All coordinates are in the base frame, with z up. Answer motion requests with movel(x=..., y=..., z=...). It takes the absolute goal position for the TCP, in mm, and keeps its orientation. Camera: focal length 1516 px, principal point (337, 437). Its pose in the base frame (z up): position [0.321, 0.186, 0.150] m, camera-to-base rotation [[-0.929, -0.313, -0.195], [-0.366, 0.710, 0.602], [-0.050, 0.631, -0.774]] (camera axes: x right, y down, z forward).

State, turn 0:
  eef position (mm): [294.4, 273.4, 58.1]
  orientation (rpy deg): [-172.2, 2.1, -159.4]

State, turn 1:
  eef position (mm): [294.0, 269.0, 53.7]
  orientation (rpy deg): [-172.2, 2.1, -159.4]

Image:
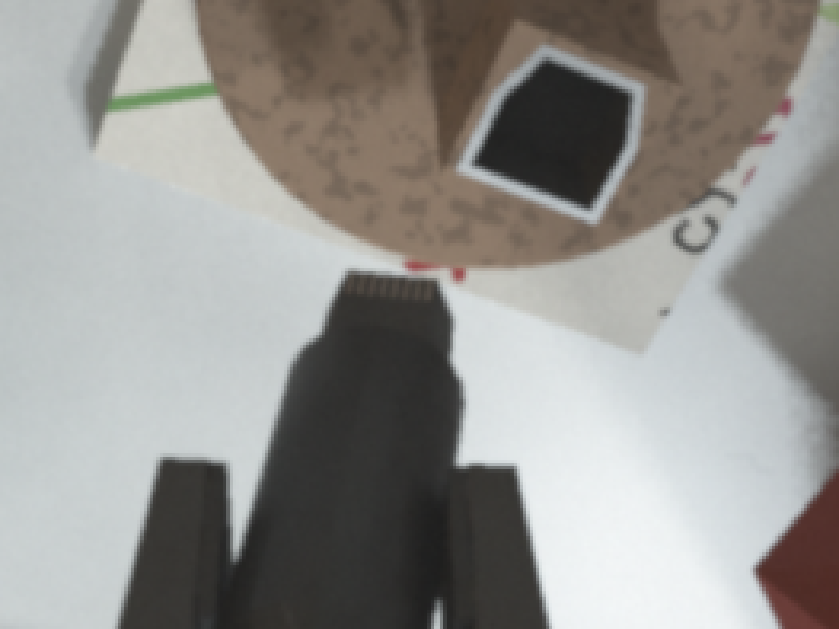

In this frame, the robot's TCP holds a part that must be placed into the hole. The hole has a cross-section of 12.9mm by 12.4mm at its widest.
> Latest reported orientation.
[-172.2, 2.1, -159.4]

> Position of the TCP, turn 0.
[294.4, 273.4, 58.1]

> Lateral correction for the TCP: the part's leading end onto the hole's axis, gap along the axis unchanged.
movel(x=286.3, y=246.2, z=52.0)
